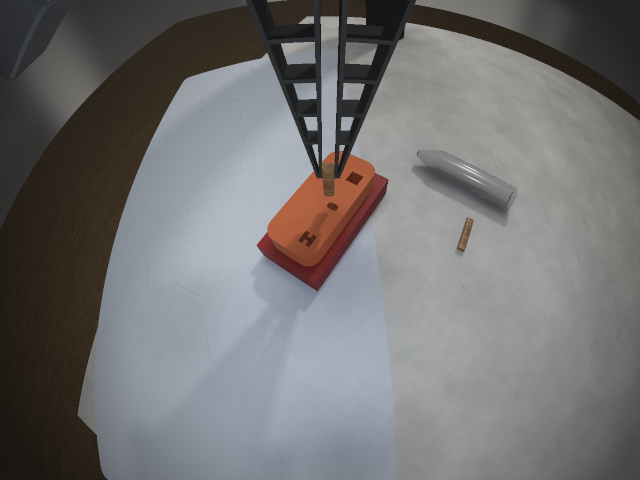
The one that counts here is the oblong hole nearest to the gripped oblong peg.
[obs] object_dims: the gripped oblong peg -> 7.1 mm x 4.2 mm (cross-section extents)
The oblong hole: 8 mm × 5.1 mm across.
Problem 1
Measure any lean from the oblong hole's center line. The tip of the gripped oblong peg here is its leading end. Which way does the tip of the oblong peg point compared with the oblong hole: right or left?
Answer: Left
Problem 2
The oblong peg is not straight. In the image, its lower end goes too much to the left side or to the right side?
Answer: left
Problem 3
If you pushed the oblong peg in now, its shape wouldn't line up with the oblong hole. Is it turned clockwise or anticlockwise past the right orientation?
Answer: It's turned anticlockwise past it.
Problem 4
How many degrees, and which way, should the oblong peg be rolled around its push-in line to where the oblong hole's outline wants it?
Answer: 34.5° clockwise.
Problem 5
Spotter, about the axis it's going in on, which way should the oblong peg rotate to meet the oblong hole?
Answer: Clockwise
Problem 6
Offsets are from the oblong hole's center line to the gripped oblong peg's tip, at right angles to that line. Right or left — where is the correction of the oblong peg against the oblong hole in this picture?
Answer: Right
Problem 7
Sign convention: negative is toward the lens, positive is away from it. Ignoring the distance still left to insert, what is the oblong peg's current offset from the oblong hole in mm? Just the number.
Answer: 2.6
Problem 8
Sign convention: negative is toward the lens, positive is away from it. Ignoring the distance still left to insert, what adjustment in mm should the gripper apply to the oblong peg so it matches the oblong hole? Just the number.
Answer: -2.6
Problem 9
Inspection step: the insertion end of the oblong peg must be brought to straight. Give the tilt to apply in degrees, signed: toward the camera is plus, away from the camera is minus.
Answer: 7.4°
